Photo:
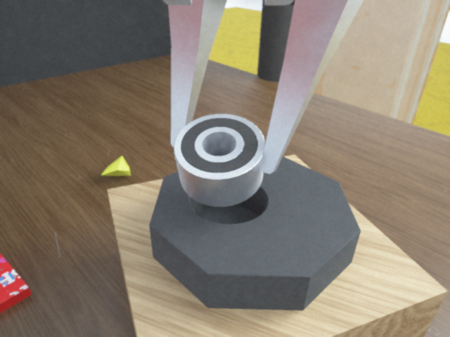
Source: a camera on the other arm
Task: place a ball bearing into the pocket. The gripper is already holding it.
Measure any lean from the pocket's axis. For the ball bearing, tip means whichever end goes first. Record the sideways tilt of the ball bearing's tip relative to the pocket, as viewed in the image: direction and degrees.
Right, 3°
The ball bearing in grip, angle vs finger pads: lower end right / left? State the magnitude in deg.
left, 5 deg
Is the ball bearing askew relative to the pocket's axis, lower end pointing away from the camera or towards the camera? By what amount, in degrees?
away, 18 deg
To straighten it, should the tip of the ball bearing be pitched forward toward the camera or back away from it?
The tip should be pitched forward toward the camera.
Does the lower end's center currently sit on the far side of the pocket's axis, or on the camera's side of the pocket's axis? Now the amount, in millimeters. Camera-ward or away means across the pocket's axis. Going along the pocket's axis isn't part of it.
camera's side, 2 mm
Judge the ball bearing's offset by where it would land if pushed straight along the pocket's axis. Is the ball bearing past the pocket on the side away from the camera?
No
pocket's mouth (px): (228, 198)
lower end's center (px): (221, 172)
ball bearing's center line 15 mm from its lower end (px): (220, 154)
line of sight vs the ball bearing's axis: 40 deg
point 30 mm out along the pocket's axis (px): (229, 153)
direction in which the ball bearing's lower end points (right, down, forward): [0.03, 0.64, 0.77]
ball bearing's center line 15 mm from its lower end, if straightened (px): (221, 148)
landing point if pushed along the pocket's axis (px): (220, 199)
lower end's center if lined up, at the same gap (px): (229, 170)
